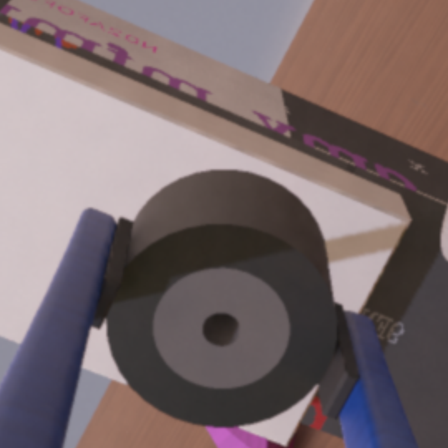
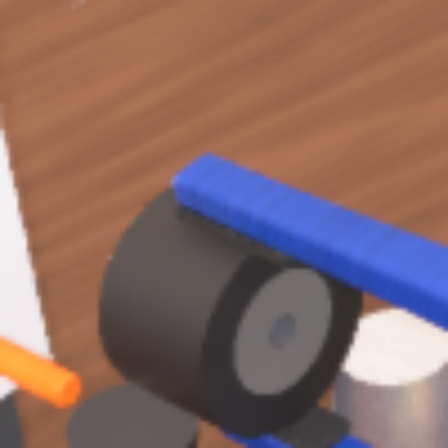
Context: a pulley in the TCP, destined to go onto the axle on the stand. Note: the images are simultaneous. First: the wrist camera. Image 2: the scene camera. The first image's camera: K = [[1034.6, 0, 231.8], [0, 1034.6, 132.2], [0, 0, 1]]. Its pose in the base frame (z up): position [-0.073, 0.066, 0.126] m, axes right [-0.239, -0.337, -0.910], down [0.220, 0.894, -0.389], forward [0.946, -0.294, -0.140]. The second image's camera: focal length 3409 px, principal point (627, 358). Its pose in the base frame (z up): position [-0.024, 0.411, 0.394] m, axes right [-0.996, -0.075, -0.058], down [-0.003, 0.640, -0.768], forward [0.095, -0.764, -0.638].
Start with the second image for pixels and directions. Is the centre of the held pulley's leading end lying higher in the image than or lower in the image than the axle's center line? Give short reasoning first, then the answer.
Leading end at (178, 279), axle at (70, 392)
Gap along the axis ≈ 2.9 mm
Pushed straight on, it lands at (163, 272)
Its miss has a component of 148.6 px up in the image
Scale that way ≈ 7.04 px/mm
Offset = 148.6 / 7.04 = 21.1 mm
Final answer: higher

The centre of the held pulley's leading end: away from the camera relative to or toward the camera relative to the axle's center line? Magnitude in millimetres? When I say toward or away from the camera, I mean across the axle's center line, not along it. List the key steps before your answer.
The second image: leading end at (178, 279), axle at (70, 392)
The first image: leading end at (225, 261), axle at (217, 374)
Let g be the gap along the axis, d the offset away from the second image's camera, and s the offset downward in the second image
s ≈ -21.1 mm
In the second image it looks 6.1 mm out along the axis: 0.78 g + 0.62 d + 0.02 s = 6.1
In the first image it looks 1.2 mm across the axis (right is positive): 0.97 d + 0.25 s = 1.2
Solving: g = 3.1 mm, d = 6.7 mm
Final answer: away, 6.7 mm

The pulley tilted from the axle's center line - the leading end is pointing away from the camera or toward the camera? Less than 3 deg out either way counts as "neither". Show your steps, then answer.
If it were straight, the pulley would be seen about 52° from end-on
It's seen about 50° from end-on
Its rear end leans 52 - 50 = 2° toward the camera, so its leading end points away from the camera
Final answer: neither
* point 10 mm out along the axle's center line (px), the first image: (217, 407)
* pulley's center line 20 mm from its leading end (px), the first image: (221, 325)
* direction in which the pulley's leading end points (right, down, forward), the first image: [0.02, -0.33, 0.94]
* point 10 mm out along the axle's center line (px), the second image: (120, 418)
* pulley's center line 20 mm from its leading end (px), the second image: (277, 329)
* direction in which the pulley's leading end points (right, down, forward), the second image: [-0.77, -0.36, 0.54]
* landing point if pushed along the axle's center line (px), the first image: (225, 253)
